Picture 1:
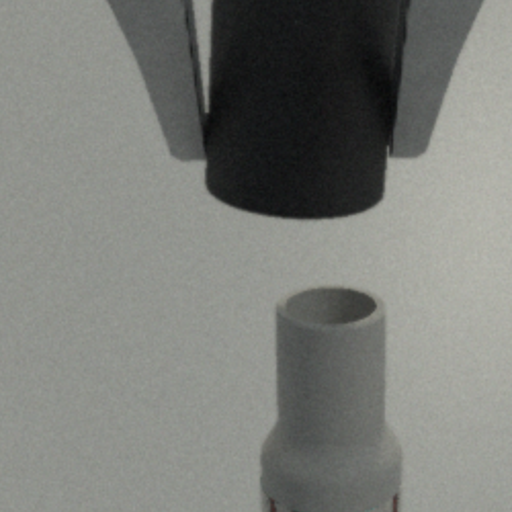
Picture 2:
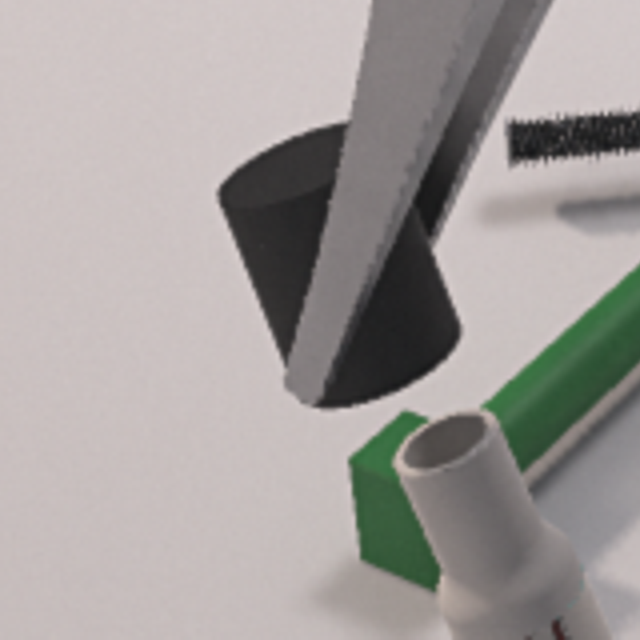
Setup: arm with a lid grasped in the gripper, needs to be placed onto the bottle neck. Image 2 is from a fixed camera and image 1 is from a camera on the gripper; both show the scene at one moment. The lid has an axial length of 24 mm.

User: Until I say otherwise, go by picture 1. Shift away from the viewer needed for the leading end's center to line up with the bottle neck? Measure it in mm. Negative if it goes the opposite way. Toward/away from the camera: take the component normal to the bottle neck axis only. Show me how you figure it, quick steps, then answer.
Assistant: Picture 1: leading end at (294, 189), bottle neck at (330, 305)
Picture 2: leading end at (380, 362), bottle neck at (444, 441)
Let g be the gap along the axis, d the offset away from picture 1's camera, and s the offset to the right in picture 1
s ≈ -3.8 mm
In picture 1 it looks 12.3 mm out along the axis: 0.91 g + 0.4 d + 0.01 s = 12.3
In picture 2 it looks -2.8 mm across the axis (right is positive): -0.76 d + 0.65 s = -2.8
Solving: g = 13.4 mm, d = 0.4 mm
Answer: -0.4
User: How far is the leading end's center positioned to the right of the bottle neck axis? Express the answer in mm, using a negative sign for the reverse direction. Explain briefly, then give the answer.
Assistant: Leading end at (294, 189), bottle neck at (330, 305)
Gap along the axis ≈ 13.2 mm
Pushed straight on, it lands at (296, 304)
Its miss has a component of 34.4 px to the left
Scale that way ≈ 9.15 px/mm
Offset = 34.4 / 9.15 = 3.8 mm
Answer: -3.8
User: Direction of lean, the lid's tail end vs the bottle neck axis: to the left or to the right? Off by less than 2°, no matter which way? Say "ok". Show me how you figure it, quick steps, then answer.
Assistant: Leading end at (294, 189)
10 mm back along its center line: (300, 97)
If it were straight, that would be at (293, 97)
The difference has a component of 7.2 px to the right
At about 9.71 px/mm, that's 7.2 / 9.71 = 0.7 mm
Its tail end leans asin(0.7 / 10) = 4° that way, so its leading end points to the left
Answer: Right
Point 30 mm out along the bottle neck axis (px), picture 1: (329, 33)
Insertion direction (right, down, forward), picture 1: [0.01, 0.93, 0.38]
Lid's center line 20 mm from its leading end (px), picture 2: (315, 198)
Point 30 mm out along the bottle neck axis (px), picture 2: (341, 211)
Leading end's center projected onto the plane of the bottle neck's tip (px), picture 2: (426, 462)
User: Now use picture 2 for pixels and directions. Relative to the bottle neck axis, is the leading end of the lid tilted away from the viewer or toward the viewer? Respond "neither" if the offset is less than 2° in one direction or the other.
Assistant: Toward
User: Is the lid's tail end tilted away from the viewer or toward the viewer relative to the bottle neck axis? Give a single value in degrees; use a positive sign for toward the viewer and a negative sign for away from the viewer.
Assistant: -3
